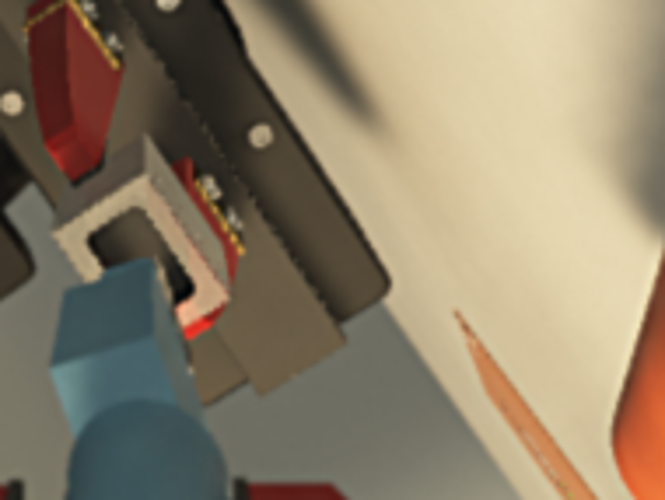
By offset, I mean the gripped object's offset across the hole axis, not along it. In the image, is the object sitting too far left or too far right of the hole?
Right
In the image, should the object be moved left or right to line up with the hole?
Left
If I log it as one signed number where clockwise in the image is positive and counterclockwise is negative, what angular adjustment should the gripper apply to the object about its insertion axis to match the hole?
-15°
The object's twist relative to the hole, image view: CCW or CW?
CW
